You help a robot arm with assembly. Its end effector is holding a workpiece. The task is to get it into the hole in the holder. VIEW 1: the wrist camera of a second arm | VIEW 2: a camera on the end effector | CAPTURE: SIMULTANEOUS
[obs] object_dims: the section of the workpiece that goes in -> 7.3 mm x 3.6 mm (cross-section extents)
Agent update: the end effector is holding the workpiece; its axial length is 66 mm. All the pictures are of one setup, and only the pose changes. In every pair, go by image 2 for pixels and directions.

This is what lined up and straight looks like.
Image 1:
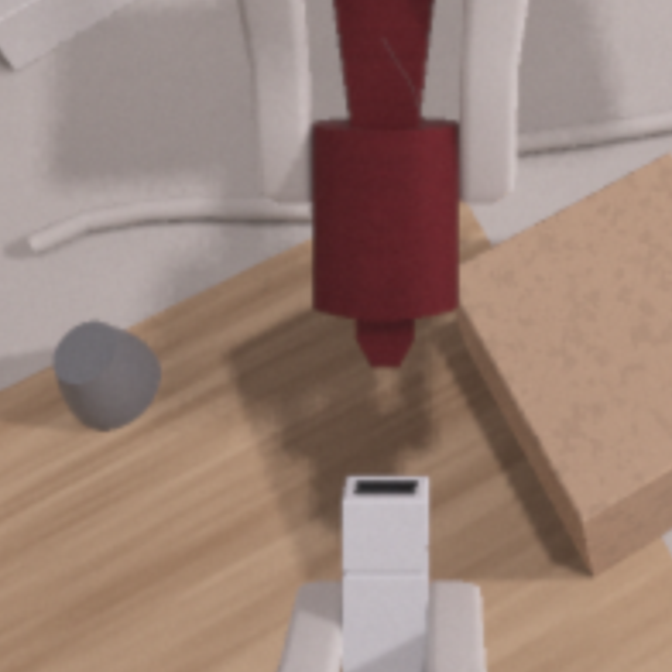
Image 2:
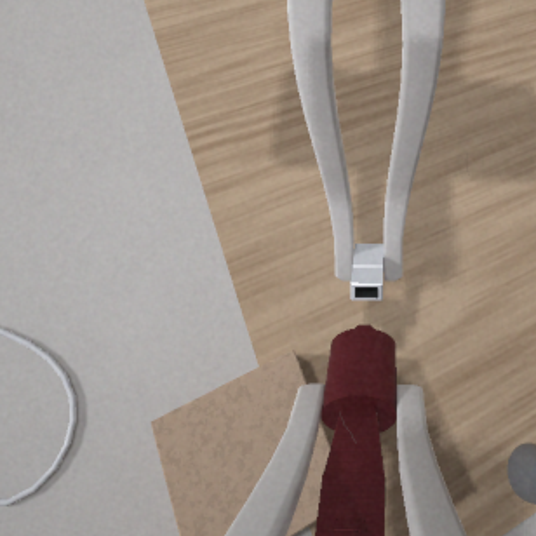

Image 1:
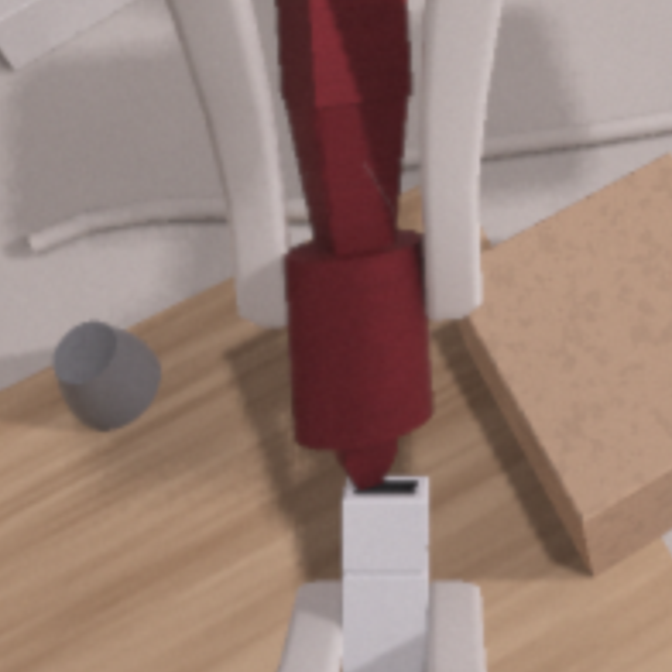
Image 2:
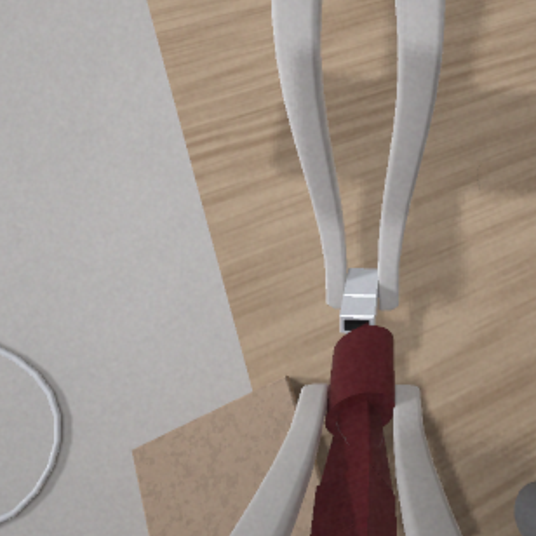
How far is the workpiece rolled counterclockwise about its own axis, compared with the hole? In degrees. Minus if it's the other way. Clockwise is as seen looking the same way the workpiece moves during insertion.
30.2
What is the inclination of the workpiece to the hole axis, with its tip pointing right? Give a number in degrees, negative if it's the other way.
-3.0
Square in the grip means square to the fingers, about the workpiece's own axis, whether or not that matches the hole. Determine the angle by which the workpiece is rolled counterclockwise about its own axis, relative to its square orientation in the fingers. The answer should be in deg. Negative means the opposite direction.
30.1
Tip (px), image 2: (364, 327)
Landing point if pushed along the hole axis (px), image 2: (364, 326)

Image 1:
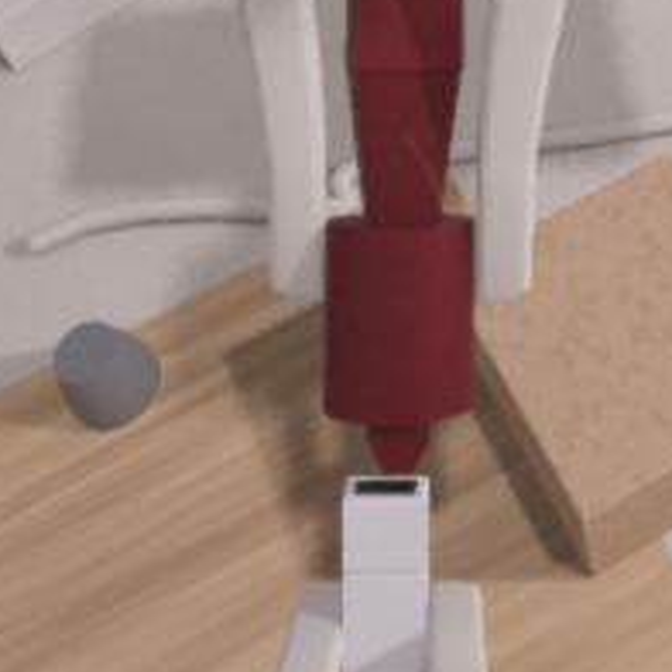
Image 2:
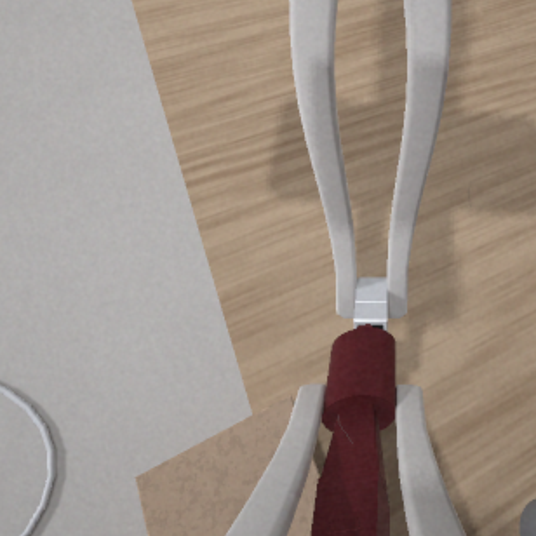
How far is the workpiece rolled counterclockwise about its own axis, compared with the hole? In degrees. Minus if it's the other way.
12.5
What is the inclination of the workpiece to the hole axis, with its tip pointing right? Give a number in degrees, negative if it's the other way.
0.4
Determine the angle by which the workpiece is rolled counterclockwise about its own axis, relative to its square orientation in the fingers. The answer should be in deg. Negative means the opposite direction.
12.5
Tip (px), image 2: (364, 326)
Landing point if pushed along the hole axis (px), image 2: (365, 318)

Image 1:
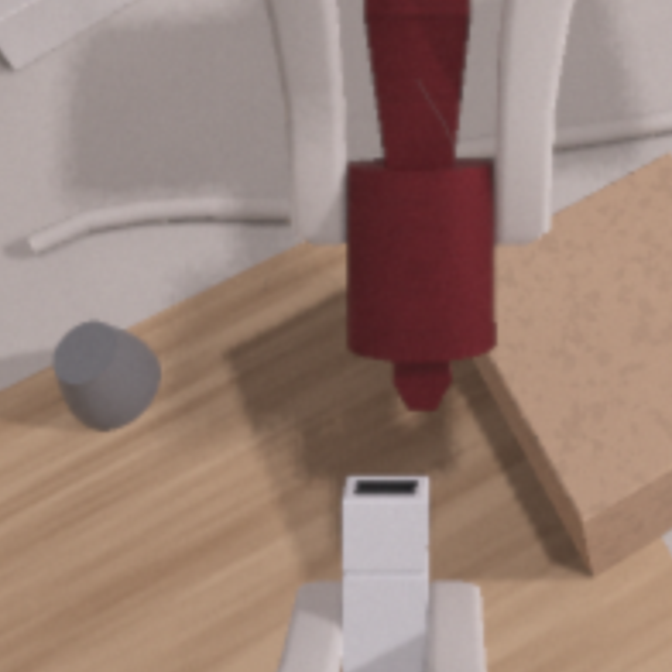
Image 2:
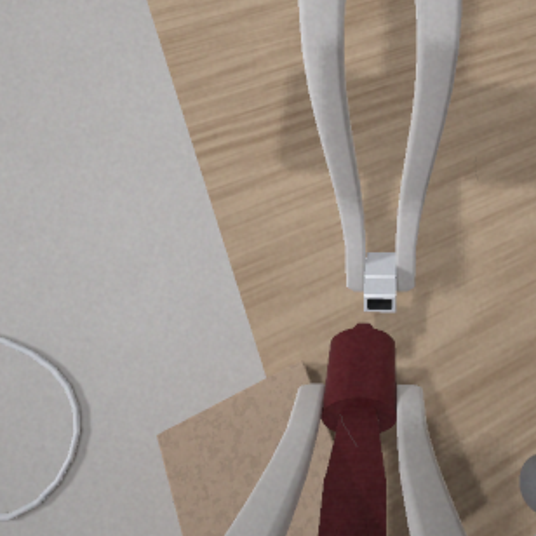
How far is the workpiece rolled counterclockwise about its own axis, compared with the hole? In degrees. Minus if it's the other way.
0.0
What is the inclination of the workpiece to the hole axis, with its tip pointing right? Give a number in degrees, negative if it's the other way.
-0.7
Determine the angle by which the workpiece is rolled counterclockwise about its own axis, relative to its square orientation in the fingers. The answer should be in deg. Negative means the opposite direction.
0.0
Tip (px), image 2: (363, 324)
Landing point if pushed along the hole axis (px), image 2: (365, 301)

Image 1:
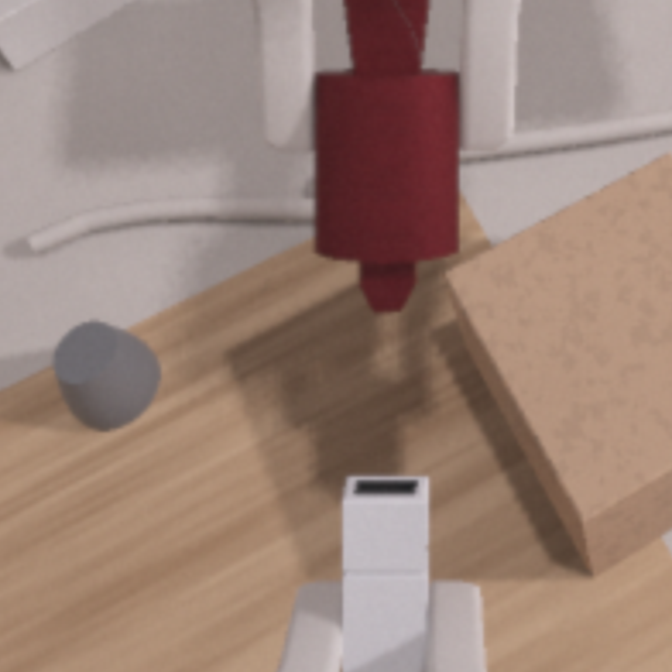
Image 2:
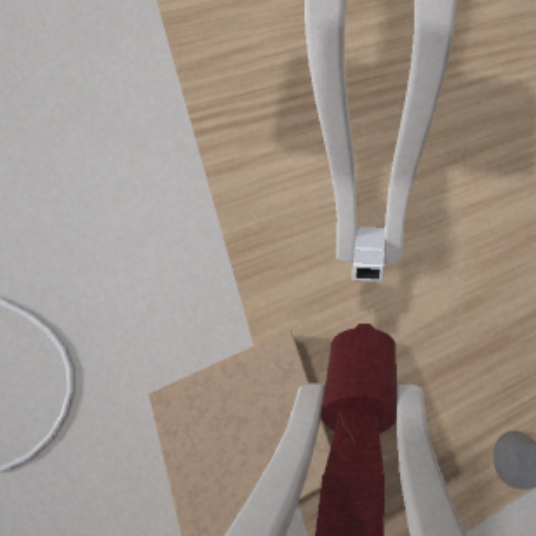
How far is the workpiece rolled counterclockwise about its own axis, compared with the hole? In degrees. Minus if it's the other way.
2.6
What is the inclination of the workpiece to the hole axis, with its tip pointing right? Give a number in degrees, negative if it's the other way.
0.0
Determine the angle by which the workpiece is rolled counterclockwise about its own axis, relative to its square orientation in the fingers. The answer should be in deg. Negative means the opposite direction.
0.0
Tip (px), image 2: (364, 326)
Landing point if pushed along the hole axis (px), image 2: (367, 279)

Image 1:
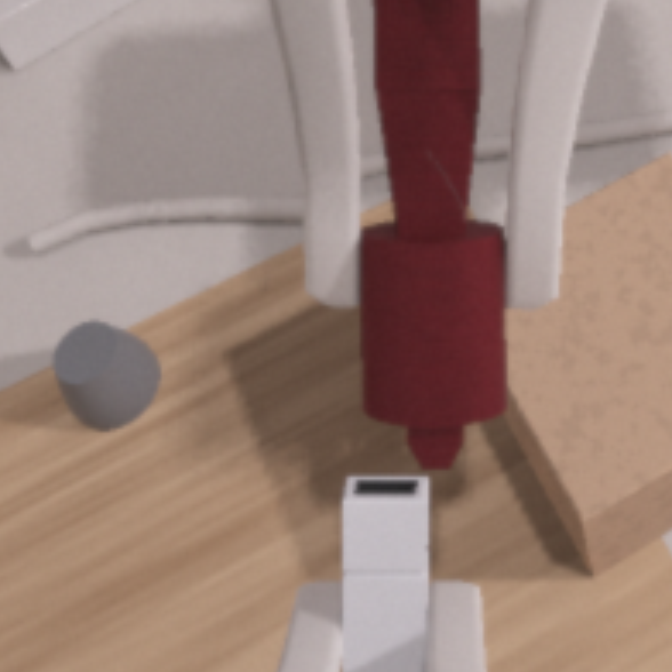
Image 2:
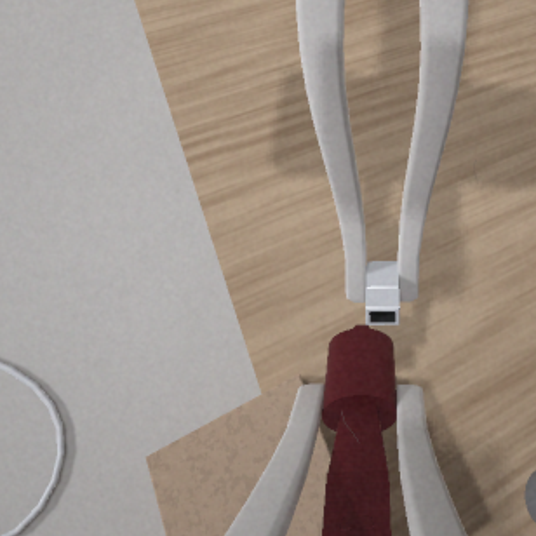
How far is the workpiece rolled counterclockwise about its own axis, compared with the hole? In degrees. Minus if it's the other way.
0.0
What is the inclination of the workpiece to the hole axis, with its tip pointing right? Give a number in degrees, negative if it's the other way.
-1.1
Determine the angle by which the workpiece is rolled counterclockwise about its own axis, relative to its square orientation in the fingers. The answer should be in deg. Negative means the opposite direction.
0.0
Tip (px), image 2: (361, 327)
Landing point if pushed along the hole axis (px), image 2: (361, 323)
